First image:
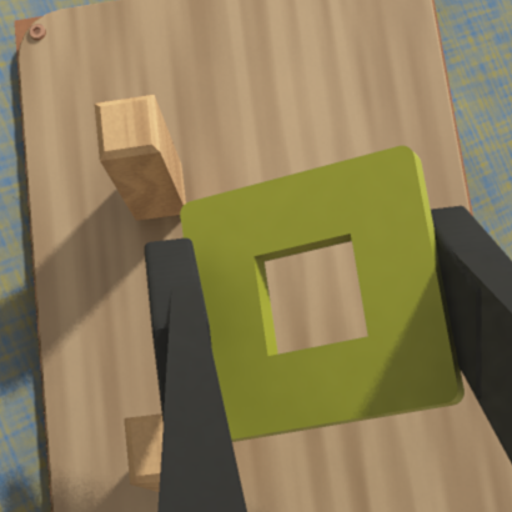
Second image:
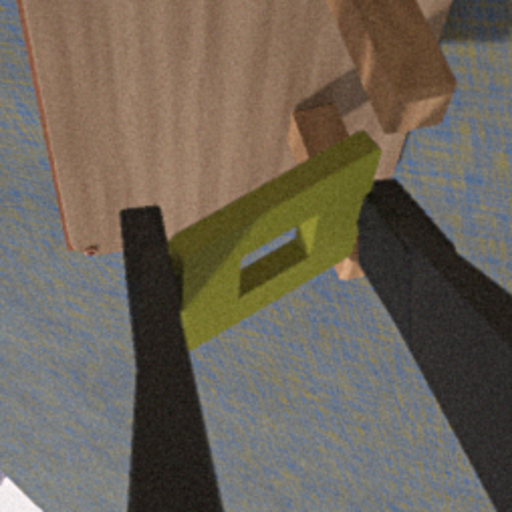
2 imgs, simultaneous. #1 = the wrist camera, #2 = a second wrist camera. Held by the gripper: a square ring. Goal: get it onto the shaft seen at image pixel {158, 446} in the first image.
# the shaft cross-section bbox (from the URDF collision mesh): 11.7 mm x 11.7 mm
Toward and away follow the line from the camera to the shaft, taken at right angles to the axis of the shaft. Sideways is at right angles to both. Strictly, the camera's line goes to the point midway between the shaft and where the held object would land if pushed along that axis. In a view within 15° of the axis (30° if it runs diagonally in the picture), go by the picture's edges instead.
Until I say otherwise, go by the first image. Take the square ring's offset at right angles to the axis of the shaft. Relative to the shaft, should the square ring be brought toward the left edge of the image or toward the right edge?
It should be brought toward the left edge.
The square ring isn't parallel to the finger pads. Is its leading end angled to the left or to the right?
right
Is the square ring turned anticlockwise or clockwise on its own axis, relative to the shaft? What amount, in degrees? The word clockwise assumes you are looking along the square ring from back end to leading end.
anticlockwise, 1°
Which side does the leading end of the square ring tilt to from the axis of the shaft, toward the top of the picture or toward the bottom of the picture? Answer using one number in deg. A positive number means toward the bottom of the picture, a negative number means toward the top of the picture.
-2
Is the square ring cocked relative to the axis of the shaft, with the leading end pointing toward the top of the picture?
yes
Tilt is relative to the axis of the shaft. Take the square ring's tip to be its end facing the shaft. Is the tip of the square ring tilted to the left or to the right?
The tip is tilted to the right.
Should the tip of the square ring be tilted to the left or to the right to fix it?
The tip should be tilted to the left.
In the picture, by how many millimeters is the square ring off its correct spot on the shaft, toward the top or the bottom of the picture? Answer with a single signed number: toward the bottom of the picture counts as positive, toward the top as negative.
-24.1 mm
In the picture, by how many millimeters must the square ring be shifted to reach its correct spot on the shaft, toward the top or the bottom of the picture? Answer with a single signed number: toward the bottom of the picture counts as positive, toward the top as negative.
+24.1 mm
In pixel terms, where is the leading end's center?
[319, 299]
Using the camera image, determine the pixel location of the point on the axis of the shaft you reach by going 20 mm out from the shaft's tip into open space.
[140, 437]
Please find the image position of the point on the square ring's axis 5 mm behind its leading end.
[309, 295]
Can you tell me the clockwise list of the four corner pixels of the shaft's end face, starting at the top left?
[130, 423], [181, 417], [186, 470], [135, 475]
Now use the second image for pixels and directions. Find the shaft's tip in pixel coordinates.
[422, 114]
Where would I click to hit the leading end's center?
[261, 237]
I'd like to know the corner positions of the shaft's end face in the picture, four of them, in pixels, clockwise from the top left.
[403, 104], [451, 94], [440, 124], [394, 133]
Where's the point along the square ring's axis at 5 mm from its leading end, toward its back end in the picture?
[276, 256]
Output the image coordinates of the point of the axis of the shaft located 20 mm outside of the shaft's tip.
[464, 204]
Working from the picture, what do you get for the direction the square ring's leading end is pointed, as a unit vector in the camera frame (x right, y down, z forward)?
[-0.52, -0.73, 0.45]
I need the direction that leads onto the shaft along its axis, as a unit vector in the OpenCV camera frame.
[-0.22, -0.84, 0.50]
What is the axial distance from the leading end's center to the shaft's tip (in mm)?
7.1 mm
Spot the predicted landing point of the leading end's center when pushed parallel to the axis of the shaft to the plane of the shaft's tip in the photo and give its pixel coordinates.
[251, 208]
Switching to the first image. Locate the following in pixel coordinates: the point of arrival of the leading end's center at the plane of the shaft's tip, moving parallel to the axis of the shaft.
[319, 307]
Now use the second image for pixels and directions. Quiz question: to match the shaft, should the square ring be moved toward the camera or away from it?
Toward it
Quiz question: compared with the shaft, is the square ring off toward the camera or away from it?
Away from it
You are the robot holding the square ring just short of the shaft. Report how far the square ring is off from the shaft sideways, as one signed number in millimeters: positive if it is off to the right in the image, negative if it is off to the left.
-36.4 mm
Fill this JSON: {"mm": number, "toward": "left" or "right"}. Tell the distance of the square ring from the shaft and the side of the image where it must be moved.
{"mm": 36.4, "toward": "right"}
